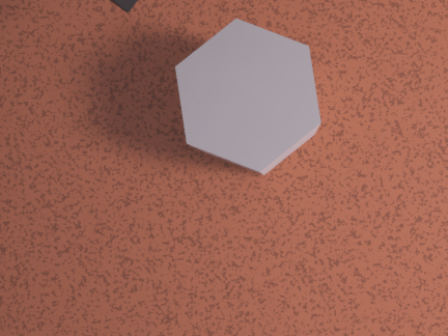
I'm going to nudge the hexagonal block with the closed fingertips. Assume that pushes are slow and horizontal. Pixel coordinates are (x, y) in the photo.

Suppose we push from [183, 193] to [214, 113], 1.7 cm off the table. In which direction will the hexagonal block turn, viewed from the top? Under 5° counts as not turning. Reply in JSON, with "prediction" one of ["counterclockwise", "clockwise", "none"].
{"prediction": "clockwise"}
